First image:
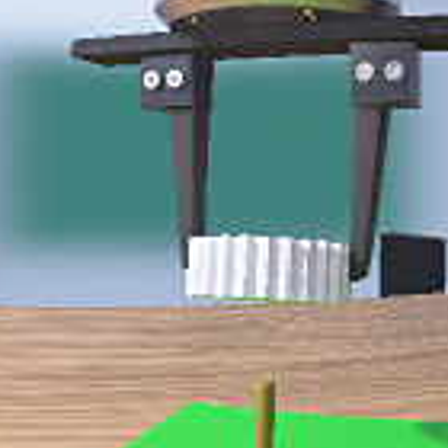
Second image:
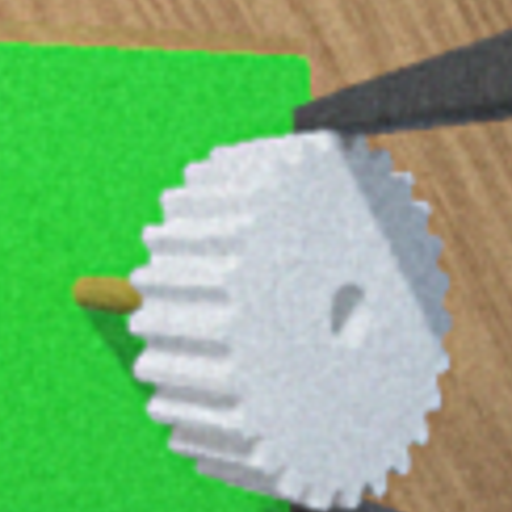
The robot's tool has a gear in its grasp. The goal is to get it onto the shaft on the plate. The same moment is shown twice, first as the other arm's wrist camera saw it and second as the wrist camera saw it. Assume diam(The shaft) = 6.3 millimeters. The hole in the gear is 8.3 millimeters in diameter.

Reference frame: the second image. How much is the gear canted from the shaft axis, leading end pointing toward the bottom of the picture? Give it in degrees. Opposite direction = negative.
2

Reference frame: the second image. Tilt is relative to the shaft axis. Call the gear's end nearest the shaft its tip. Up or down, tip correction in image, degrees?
Up 2°

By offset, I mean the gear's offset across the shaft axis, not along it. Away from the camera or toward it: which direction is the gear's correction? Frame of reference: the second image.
Toward the camera.

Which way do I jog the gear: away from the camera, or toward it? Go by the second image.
toward

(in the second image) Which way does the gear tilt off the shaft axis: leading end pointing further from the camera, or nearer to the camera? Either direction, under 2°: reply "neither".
nearer

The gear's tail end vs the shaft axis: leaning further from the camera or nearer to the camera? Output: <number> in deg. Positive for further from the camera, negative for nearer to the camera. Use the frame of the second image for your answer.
11
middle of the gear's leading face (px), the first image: (268, 300)
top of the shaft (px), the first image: (264, 381)
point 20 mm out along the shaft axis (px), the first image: (265, 313)
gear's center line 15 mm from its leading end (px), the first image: (271, 248)
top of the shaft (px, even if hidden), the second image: (160, 300)
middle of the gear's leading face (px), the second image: (259, 309)
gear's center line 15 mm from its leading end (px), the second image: (345, 314)
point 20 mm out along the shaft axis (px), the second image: (230, 308)
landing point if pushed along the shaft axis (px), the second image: (174, 300)
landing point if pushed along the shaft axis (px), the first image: (267, 378)
